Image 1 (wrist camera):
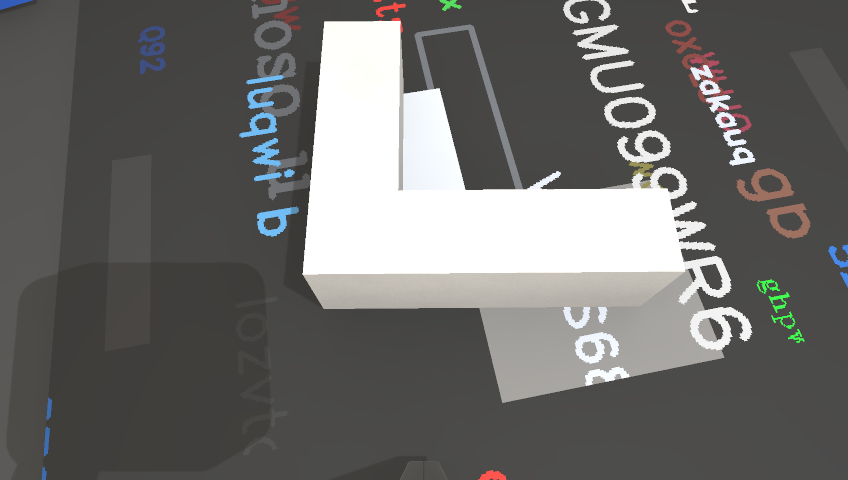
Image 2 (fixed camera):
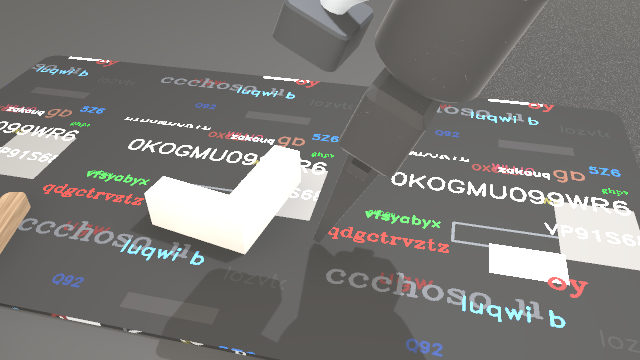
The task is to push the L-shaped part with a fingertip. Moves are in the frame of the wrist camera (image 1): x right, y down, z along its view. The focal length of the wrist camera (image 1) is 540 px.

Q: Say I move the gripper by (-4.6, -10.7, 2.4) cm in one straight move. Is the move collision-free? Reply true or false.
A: false
